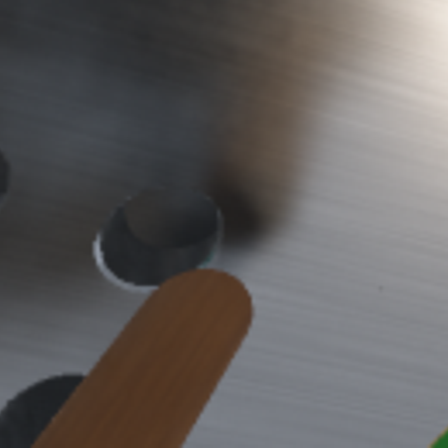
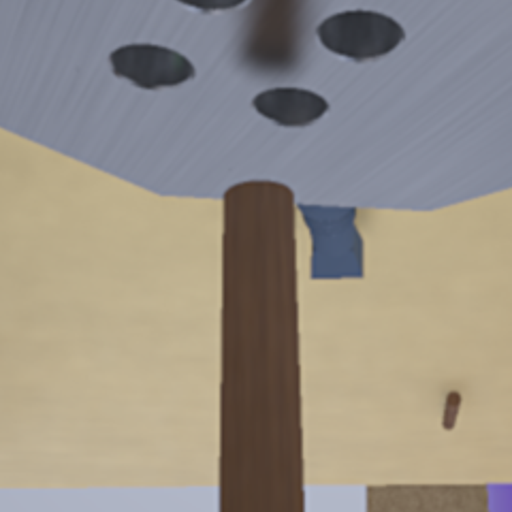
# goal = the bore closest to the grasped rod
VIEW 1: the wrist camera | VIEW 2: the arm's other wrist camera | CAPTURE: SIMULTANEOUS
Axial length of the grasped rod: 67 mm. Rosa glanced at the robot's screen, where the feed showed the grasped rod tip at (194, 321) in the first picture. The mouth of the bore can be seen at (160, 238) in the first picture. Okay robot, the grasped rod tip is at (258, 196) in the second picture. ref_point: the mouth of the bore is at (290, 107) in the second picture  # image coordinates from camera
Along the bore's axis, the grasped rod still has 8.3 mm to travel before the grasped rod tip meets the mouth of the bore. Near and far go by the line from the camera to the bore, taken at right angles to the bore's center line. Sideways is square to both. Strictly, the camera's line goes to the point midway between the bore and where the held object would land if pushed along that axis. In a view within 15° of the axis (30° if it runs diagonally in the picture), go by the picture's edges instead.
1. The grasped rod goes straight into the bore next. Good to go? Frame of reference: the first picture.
No. Tilt the grasped rod's rear end 5 deg to the right and 3 deg further from the camera, pivoting on its tip. Move the grasped rod 5 mm to the left and 1 mm nearer to the camera. Then slide it straight in.
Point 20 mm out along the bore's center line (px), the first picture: (68, 393)
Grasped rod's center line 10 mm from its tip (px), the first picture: (144, 395)
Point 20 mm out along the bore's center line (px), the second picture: (279, 296)
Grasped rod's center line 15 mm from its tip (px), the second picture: (260, 340)
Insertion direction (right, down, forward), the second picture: [0.00, -0.89, 0.46]
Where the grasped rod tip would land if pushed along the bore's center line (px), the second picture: (264, 125)
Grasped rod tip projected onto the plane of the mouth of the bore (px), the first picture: (221, 263)
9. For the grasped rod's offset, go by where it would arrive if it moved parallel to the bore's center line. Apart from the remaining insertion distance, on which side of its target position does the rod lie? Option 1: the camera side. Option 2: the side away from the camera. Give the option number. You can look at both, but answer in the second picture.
2
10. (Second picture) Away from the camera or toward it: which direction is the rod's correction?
Toward the camera.
